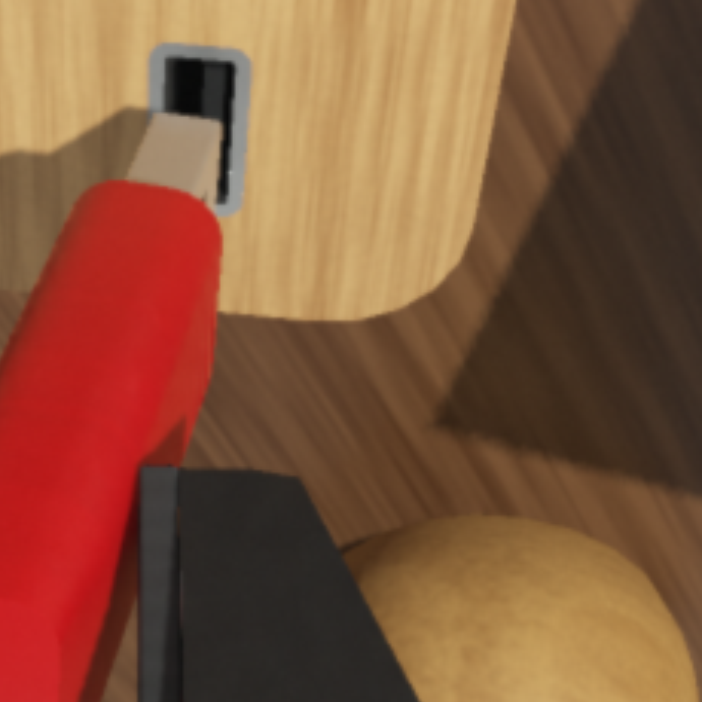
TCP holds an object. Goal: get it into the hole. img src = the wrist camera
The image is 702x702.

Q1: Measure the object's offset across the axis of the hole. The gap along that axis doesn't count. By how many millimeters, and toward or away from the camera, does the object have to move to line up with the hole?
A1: 0.6 mm toward the camera.
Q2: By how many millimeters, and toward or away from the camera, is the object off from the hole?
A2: 0.6 mm away from the camera.
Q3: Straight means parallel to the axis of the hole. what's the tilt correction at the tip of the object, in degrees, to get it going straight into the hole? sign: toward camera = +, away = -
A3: +9.9°
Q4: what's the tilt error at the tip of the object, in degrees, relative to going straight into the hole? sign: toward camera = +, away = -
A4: -9.9°
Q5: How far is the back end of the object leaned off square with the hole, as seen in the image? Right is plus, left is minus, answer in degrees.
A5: -6.3°
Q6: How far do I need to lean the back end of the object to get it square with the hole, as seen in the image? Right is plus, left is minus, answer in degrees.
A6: 6.3°
